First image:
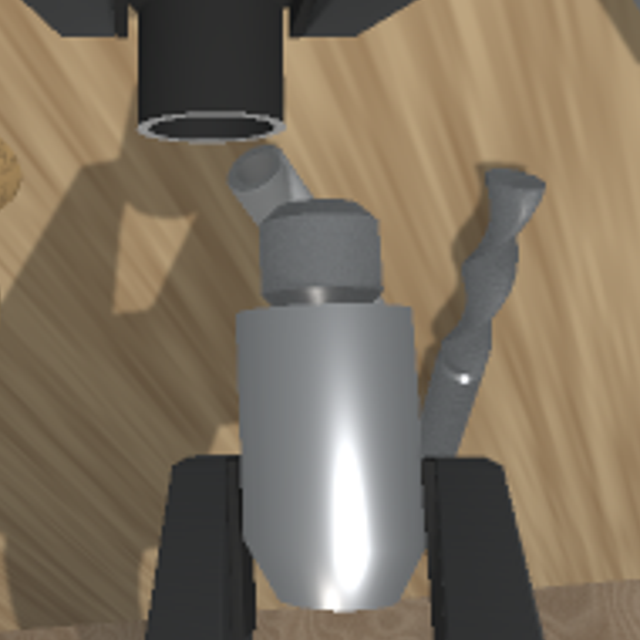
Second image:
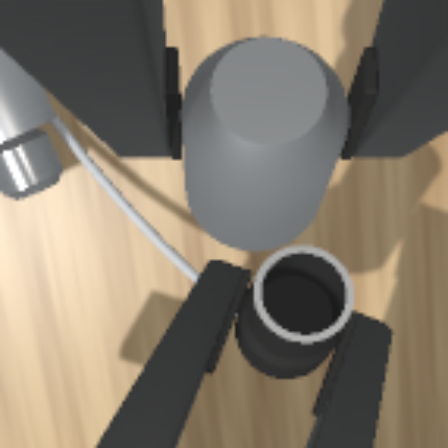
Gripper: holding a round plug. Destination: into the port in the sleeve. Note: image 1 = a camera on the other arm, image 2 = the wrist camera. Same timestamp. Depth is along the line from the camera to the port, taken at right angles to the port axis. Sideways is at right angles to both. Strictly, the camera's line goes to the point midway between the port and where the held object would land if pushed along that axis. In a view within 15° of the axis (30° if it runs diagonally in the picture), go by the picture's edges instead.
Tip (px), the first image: (317, 207)
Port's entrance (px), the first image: (211, 128)
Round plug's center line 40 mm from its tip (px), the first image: (333, 520)
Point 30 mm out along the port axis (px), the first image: (213, 368)
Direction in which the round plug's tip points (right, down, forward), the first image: [-0.02, -0.98, 0.20]
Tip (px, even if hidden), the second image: (249, 211)
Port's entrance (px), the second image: (303, 293)
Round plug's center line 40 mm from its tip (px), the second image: (264, 120)
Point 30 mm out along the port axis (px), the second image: (333, 236)
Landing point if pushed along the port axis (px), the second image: (245, 229)
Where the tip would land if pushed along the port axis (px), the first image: (315, 139)
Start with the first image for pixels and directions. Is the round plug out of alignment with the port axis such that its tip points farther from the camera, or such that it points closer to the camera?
Farther
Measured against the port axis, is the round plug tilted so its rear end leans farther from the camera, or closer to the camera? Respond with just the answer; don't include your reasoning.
Closer
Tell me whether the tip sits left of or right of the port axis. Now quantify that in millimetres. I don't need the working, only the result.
Right, 13.5 mm
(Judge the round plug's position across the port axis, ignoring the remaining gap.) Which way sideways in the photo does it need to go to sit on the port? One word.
left
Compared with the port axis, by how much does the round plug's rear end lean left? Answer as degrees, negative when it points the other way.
-1
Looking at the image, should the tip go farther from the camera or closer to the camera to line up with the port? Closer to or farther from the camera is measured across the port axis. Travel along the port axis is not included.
Closer
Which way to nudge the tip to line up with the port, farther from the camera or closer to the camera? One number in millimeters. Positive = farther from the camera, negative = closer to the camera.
-9.3
